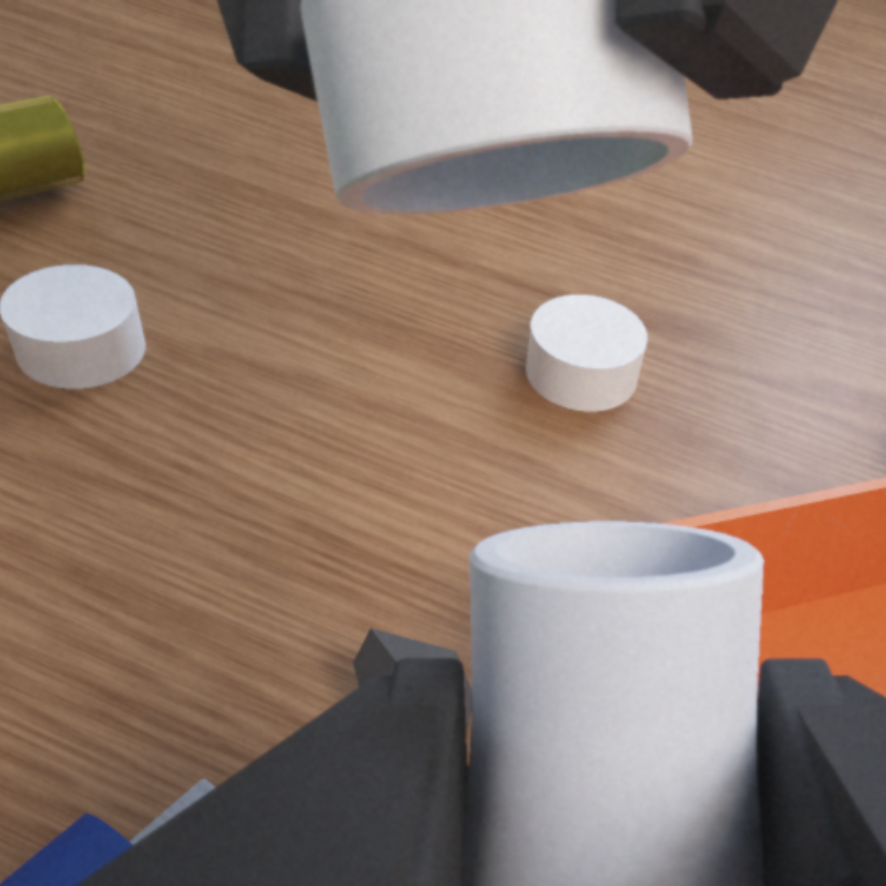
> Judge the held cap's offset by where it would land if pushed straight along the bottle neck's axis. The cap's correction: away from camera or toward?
Toward the camera.
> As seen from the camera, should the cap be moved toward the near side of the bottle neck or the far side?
near
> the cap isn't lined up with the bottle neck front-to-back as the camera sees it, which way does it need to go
forward, toward the camera
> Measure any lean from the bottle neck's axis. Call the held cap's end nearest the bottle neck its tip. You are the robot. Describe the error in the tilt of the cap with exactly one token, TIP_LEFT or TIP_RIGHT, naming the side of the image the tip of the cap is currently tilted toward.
TIP_RIGHT
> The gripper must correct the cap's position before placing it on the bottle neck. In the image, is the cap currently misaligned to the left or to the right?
To the left
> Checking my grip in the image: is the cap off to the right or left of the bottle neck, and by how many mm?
Left, 9.1 mm
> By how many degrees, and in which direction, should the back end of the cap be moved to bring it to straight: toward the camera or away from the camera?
2.2°, toward the camera
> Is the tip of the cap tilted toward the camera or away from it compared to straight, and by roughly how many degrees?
Toward the camera, 2.2°
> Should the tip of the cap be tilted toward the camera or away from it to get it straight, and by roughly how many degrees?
Away from the camera, 2.2°
